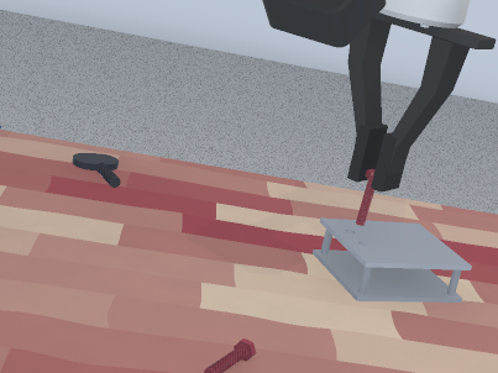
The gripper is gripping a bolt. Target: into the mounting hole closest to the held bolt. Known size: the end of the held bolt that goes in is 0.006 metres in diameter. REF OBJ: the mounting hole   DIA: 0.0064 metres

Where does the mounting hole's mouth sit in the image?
(350, 231)
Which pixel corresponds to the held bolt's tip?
(359, 223)
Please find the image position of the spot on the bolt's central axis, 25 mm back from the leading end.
(370, 187)
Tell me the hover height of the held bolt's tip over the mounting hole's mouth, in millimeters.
5.6 mm
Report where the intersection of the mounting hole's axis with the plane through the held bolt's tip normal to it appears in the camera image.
(352, 223)
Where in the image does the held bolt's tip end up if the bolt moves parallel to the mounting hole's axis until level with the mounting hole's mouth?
(357, 231)
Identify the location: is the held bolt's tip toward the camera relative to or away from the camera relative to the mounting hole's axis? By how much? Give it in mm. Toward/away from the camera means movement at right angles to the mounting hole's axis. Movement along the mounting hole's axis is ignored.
Unclear from this view: somewhere between 3.0 mm toward and 7.0 mm away. I'd look again from closer, or from another side.
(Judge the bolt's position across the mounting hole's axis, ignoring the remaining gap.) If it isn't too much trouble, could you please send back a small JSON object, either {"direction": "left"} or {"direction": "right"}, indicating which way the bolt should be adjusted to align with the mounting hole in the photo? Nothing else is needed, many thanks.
{"direction": "left"}
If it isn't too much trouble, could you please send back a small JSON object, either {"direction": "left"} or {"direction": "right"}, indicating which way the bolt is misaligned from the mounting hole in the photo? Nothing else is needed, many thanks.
{"direction": "right"}
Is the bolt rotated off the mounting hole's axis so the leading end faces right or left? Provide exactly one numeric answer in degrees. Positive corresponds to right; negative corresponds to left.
-2.5
